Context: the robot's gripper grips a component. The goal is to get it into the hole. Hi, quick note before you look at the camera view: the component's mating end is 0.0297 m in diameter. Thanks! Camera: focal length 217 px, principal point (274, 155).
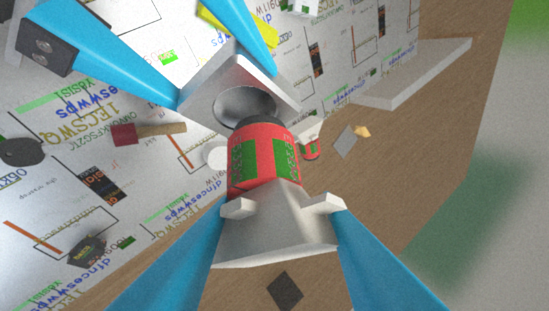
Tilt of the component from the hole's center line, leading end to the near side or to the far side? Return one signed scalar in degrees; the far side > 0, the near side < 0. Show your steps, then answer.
Leading end at (259, 131)
50 mm back along its center line: (267, 221)
If it were straight, that would be at (267, 221)
The difference has a component of 0.0 px to the far side
At about 0.58 px/mm, that's 0.0 / 0.58 = 0.0 mm
Its tail end leans asin(0.0 / 50) = 0° that way
Answer: 0

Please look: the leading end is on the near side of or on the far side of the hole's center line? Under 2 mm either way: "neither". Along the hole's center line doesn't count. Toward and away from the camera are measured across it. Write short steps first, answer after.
Leading end at (259, 131), hole at (245, 111)
Gap along the axis ≈ 5.3 mm
Pushed straight in, it lands at (259, 124)
Its miss has a component of 12.9 px to the far side
Scale that way ≈ 1.21 px/mm
Offset = 12.9 / 1.21 = 10.7 mm
Answer: Far side

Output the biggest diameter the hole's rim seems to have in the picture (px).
62

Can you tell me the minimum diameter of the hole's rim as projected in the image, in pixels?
43

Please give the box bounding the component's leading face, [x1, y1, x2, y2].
[234, 114, 284, 145]

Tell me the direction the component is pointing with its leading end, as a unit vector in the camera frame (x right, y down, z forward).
[-0.10, -0.85, 0.51]

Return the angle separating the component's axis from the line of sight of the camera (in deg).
53
